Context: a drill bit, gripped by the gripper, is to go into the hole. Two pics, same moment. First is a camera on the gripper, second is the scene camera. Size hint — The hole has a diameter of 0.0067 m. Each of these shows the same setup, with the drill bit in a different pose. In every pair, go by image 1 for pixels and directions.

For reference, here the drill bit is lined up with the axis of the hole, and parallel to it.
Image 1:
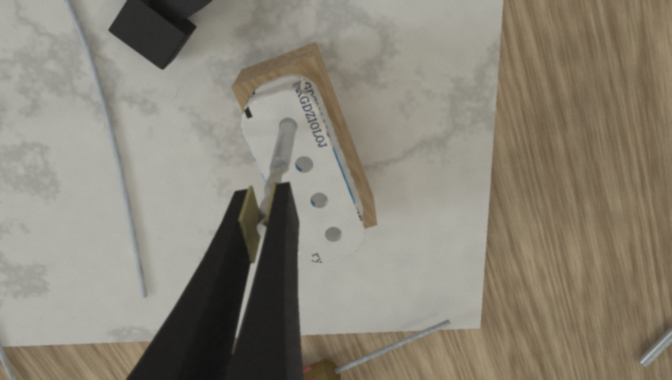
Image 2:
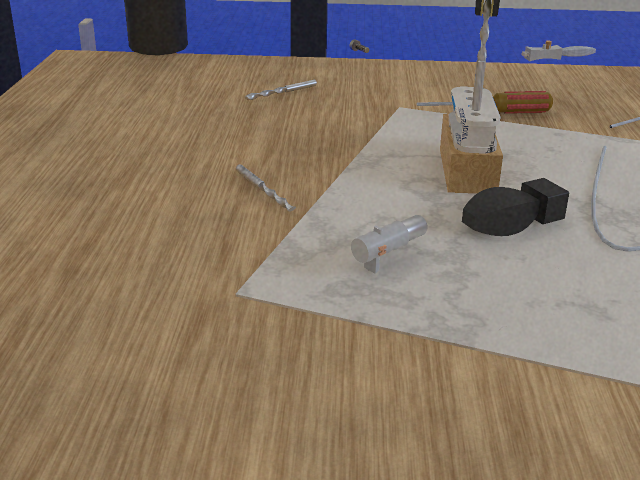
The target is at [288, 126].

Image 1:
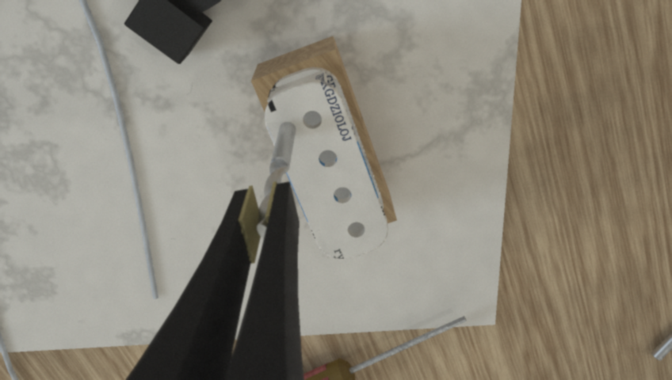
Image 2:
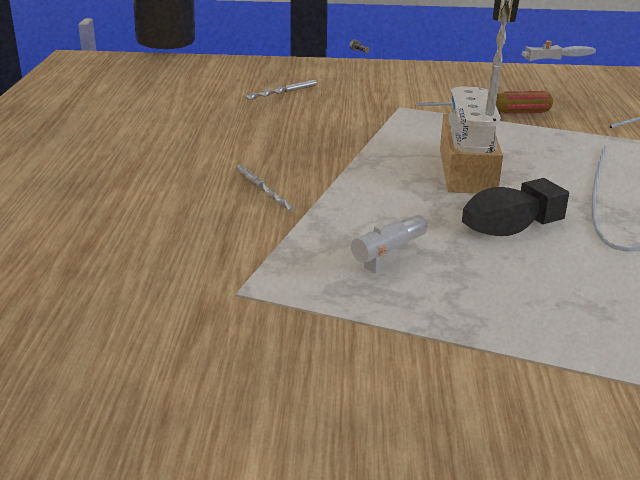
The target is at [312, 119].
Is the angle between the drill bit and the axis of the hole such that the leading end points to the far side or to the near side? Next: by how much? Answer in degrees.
1° to the near side

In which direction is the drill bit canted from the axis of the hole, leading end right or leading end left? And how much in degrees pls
2° right

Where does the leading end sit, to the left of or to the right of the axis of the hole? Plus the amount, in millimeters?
8.5 mm left

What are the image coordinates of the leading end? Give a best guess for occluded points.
[287, 129]

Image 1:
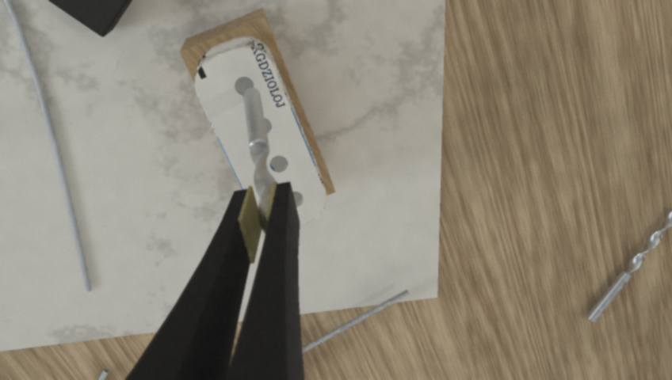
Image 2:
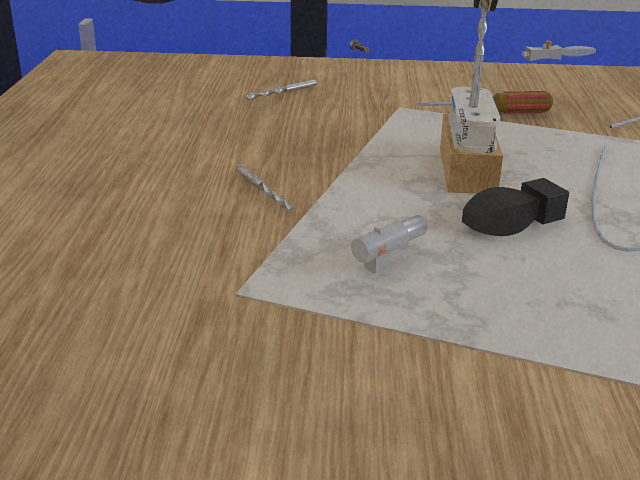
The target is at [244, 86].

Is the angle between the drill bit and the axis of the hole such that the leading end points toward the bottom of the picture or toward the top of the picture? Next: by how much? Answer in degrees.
13° up

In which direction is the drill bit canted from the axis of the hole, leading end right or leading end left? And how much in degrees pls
3° left

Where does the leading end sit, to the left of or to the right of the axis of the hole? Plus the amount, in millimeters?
2.3 mm right

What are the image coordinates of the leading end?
[251, 94]
